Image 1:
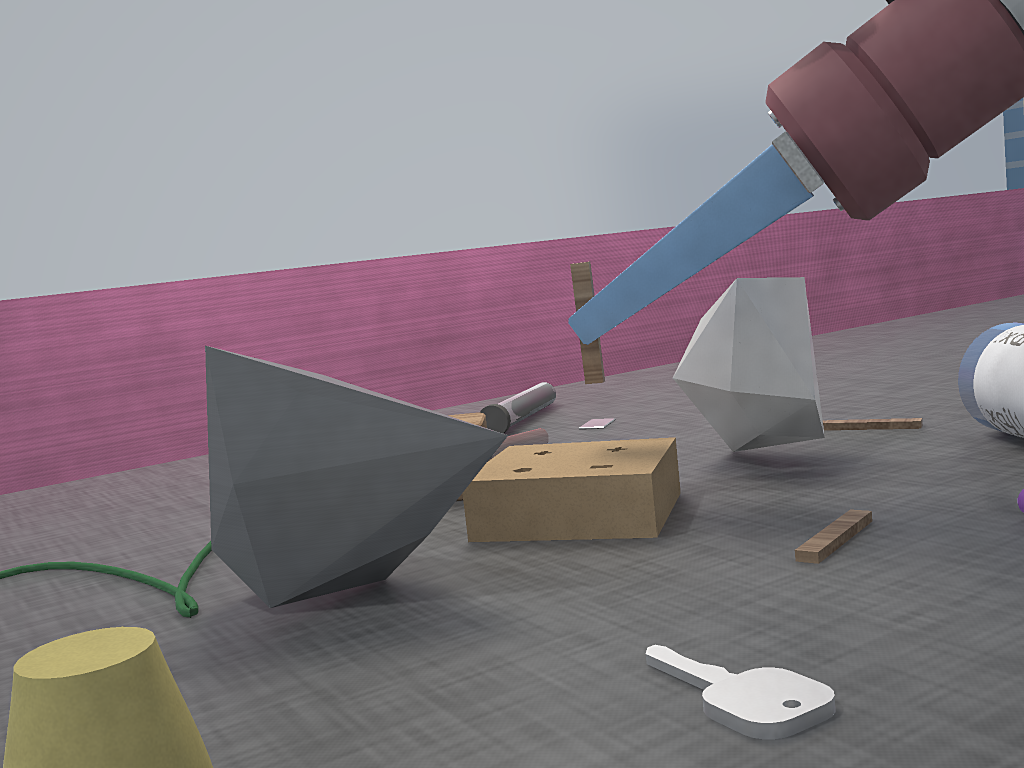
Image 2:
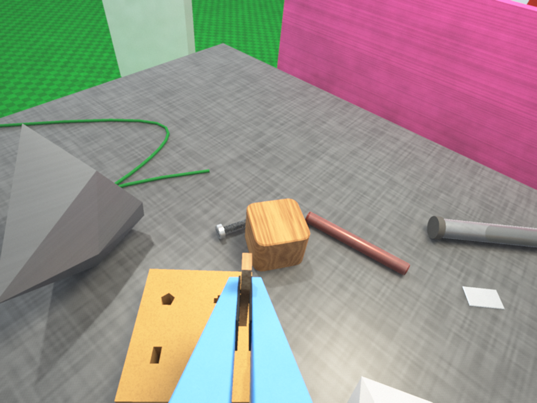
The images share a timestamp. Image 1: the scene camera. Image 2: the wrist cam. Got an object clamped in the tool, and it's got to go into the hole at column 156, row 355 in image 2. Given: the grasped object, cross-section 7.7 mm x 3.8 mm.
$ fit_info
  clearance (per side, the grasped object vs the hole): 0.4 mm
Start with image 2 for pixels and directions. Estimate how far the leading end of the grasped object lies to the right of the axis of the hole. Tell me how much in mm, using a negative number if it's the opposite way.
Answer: 44.7
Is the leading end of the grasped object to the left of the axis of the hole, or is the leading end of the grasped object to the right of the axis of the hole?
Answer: Right
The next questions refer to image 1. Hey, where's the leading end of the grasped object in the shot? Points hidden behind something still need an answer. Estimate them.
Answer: (595, 382)
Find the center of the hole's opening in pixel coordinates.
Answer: (601, 466)
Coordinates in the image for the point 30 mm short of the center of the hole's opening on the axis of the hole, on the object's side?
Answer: (593, 387)
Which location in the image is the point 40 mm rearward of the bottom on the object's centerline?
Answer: (583, 286)
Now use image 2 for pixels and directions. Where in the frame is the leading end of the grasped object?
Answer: (242, 318)
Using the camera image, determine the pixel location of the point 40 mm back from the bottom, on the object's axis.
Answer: (246, 274)
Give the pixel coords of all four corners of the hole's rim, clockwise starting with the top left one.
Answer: (153, 346), (162, 346), (158, 363), (149, 363)
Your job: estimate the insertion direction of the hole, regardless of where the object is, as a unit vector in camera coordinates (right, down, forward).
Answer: [-0.09, 0.68, 0.73]
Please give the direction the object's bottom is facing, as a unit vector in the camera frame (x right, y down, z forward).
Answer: [-0.09, 0.70, 0.71]
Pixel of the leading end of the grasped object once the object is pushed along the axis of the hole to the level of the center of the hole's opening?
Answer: (241, 338)
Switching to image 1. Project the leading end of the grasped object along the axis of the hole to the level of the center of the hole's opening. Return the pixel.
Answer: (601, 443)
